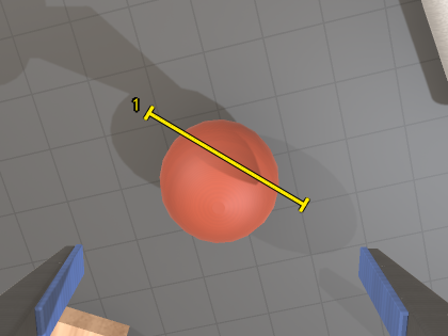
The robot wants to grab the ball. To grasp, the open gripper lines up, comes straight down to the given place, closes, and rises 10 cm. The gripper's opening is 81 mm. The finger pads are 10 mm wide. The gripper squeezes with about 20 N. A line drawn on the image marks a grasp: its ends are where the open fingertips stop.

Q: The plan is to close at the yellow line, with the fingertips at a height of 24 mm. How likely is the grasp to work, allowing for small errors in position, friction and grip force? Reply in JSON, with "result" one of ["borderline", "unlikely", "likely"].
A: {"result": "likely"}
